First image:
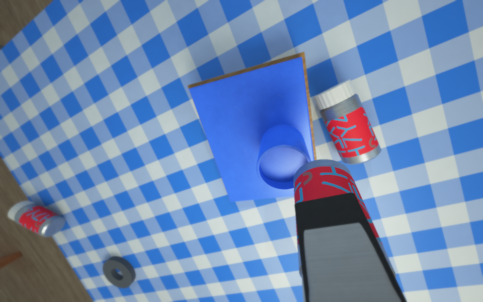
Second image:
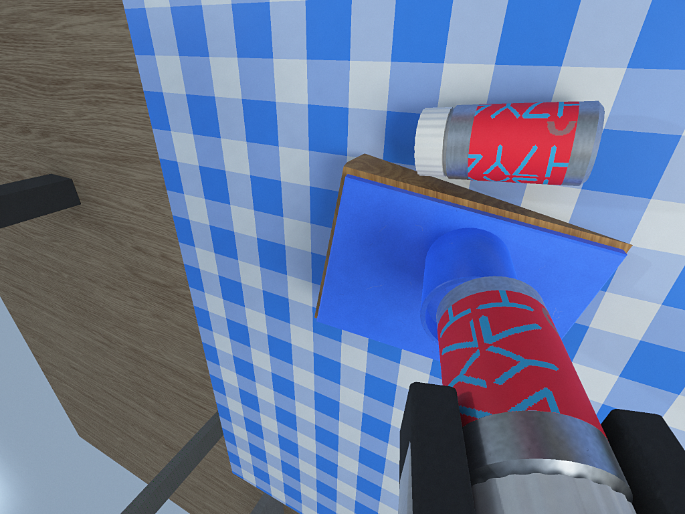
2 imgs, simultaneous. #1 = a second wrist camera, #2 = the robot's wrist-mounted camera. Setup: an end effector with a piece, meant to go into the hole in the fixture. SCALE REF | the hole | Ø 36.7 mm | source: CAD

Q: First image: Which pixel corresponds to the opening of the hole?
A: (283, 169)

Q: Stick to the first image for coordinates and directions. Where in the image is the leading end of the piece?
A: (320, 178)

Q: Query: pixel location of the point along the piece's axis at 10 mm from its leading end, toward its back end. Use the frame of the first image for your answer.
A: (323, 190)

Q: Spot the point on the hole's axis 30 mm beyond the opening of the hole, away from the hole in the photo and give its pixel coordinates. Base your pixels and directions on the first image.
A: (285, 196)

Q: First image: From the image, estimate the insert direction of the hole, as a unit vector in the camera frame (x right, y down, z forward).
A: [0.16, -0.45, 0.88]

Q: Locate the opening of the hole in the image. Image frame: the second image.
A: (471, 319)

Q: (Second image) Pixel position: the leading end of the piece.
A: (487, 311)

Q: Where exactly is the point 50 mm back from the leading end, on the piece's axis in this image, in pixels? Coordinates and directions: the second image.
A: (532, 481)

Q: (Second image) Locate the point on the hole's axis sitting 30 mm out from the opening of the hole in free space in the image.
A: (476, 376)

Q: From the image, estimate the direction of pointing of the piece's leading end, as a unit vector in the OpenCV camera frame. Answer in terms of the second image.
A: [0.15, -0.58, 0.80]

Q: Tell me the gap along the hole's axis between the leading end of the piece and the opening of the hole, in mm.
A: 23.2 mm

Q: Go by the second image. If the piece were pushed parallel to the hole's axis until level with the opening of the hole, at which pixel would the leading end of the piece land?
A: (481, 272)

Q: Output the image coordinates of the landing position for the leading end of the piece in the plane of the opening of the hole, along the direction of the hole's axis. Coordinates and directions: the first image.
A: (313, 159)

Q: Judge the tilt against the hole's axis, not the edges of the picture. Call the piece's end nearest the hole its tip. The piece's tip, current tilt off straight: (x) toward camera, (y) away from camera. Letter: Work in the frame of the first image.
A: x

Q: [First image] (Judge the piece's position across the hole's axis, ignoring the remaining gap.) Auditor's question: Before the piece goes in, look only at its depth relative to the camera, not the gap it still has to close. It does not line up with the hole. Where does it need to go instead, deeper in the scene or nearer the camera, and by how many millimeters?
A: Deeper in the scene, 4.3 mm

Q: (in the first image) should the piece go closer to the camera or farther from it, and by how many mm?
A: farther from the camera, 4.3 mm

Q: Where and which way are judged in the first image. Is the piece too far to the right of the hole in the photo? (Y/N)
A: Y

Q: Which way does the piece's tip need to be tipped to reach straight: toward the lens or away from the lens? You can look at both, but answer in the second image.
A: Away from the lens, by 6°.

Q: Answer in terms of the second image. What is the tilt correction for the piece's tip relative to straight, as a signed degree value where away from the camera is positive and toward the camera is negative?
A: +6°
